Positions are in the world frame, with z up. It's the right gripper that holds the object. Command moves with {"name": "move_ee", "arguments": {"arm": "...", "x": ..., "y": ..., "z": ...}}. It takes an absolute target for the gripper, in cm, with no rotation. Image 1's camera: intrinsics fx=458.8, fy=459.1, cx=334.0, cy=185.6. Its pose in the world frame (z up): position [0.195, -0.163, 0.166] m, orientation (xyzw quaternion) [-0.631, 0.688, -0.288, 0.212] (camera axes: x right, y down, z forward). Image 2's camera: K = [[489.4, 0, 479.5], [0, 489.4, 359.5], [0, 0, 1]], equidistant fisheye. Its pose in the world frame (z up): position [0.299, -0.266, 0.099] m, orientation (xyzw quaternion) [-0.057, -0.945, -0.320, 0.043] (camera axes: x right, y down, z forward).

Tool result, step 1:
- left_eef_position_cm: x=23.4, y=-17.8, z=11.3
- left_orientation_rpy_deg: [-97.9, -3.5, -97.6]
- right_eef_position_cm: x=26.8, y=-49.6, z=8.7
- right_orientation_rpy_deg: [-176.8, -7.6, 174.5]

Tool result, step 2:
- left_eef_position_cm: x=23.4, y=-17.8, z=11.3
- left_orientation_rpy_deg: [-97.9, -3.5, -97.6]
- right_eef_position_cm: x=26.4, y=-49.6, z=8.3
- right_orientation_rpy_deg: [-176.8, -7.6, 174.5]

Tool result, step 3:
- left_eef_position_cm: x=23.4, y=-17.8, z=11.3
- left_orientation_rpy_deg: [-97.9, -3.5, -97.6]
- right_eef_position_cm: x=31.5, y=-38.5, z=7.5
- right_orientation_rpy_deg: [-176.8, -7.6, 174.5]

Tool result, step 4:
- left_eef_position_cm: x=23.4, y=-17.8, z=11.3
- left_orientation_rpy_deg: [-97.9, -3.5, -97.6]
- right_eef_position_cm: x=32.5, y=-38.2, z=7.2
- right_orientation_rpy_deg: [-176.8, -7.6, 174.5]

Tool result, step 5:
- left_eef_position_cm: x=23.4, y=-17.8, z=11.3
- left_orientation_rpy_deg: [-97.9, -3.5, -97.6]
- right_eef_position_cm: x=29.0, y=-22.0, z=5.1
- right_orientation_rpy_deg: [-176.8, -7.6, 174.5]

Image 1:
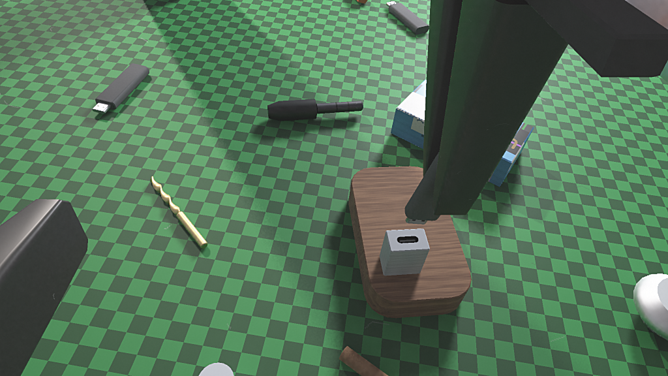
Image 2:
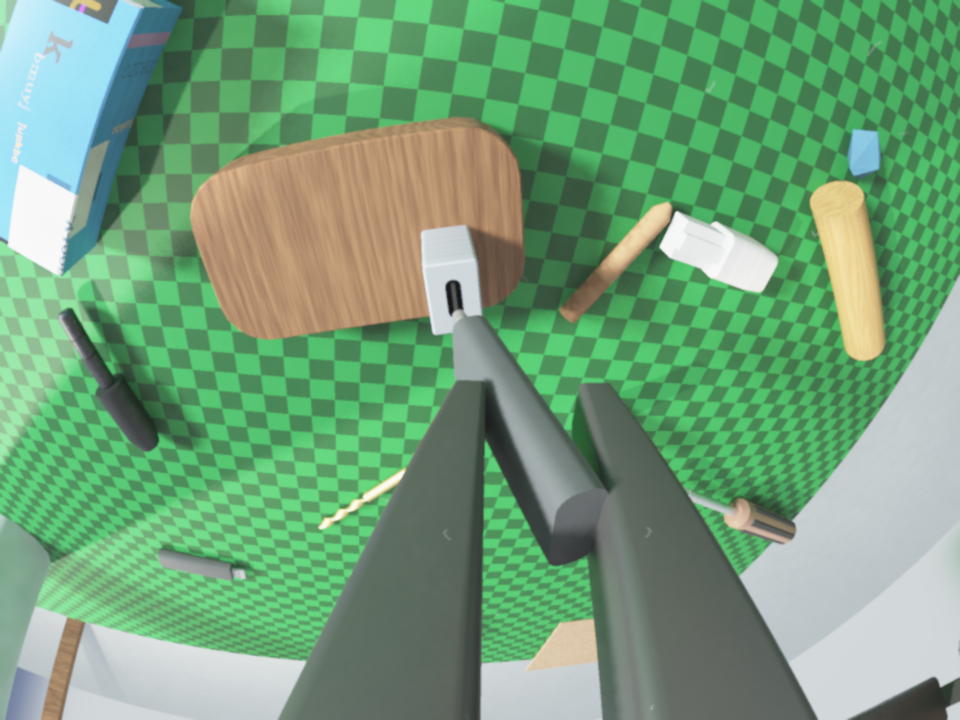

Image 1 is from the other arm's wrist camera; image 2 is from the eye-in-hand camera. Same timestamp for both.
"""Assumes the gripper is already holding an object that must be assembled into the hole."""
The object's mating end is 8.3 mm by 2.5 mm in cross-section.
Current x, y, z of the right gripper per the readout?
x=29.0, y=-22.0, z=5.1
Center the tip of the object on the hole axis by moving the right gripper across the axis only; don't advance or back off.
{"name": "move_ee", "arguments": {"arm": "right", "x": 29.0, "y": -21.9, "z": 5.1}}
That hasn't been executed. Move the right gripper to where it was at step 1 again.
{"name": "move_ee", "arguments": {"arm": "right", "x": 26.8, "y": -49.6, "z": 8.7}}
